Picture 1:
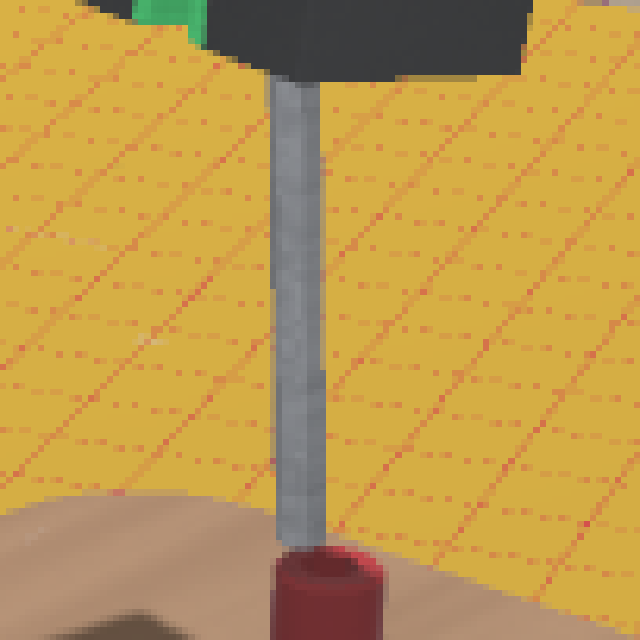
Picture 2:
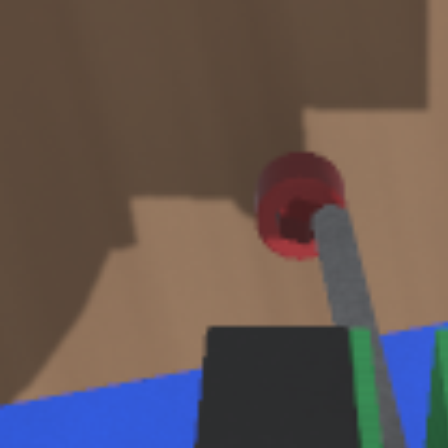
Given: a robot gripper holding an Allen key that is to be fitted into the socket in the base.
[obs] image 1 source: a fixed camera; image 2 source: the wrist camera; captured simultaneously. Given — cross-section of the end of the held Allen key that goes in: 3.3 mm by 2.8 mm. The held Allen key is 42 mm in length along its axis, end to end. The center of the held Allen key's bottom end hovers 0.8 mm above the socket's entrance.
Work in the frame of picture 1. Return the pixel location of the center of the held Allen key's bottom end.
(301, 542)

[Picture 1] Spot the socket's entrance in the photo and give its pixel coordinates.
(329, 565)

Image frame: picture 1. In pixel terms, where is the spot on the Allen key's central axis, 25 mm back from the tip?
(295, 155)

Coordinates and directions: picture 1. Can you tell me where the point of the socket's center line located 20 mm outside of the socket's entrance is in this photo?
(345, 261)

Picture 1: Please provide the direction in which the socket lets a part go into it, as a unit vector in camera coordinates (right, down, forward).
[-0.03, 0.94, 0.34]

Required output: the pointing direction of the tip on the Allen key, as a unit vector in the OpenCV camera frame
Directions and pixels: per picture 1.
[0.03, 0.96, 0.29]

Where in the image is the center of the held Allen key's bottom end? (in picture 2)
(330, 221)

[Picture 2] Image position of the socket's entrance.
(301, 221)

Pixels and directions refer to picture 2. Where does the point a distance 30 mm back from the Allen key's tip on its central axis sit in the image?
(377, 422)

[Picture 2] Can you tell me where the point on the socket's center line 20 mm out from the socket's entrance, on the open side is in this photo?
(306, 352)

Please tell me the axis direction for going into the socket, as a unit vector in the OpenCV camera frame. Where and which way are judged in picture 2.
[0.03, -0.53, 0.85]

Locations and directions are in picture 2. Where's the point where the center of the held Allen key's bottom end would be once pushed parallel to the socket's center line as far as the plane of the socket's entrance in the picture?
(330, 216)

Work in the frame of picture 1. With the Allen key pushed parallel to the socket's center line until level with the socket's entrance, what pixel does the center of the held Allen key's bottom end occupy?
(300, 554)

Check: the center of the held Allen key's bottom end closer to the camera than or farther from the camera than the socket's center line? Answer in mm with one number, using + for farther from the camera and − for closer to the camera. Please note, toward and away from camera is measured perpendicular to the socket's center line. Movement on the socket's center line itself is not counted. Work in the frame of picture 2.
-0.3

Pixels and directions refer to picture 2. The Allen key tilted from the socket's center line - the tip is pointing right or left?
left

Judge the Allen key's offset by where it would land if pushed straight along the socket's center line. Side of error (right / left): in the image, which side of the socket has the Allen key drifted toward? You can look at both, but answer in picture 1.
Left

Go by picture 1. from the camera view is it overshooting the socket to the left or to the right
to the left
